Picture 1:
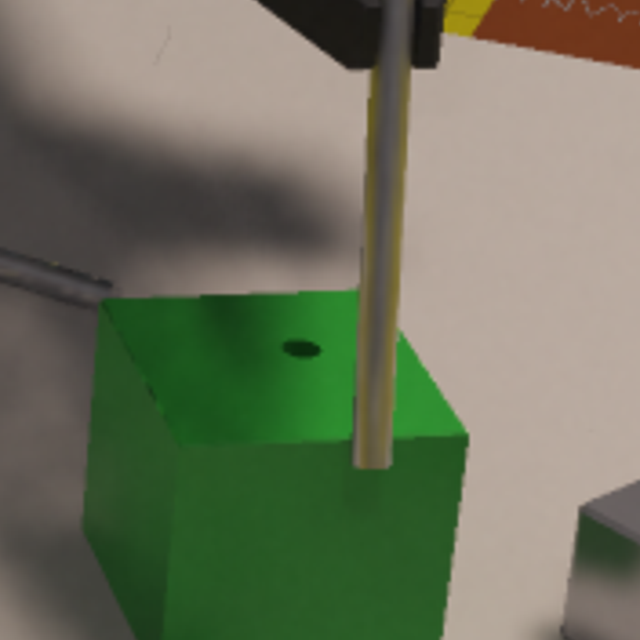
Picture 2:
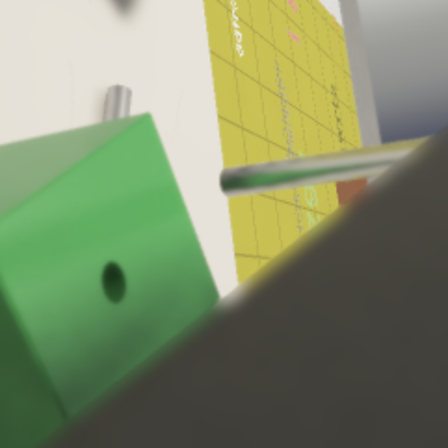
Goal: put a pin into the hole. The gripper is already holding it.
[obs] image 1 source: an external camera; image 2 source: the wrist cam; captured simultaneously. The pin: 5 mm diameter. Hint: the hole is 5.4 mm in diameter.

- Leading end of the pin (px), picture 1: (370, 463)
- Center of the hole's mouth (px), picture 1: (301, 348)
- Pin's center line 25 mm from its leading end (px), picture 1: (380, 267)
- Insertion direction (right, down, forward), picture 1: [-0.10, 0.83, 0.54]
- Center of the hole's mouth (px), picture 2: (114, 282)
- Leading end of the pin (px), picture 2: (227, 182)
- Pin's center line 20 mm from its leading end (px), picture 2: (334, 166)
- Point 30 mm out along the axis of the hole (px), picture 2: (344, 234)
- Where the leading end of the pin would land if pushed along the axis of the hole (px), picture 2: (214, 185)
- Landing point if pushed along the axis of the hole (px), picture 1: (368, 480)

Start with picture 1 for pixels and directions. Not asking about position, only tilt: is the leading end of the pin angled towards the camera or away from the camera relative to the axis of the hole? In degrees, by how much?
10° towards

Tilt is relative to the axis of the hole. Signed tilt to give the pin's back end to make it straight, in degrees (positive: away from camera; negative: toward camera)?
-10°

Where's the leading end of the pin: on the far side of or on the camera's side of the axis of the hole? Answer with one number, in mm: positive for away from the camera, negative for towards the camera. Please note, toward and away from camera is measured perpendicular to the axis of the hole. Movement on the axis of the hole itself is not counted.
-35

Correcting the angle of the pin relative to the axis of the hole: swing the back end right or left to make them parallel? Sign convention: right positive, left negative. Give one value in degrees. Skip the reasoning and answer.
4

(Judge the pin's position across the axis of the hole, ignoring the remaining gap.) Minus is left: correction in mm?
-10 mm

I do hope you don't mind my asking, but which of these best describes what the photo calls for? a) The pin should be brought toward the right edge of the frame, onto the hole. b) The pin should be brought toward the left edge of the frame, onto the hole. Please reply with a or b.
b
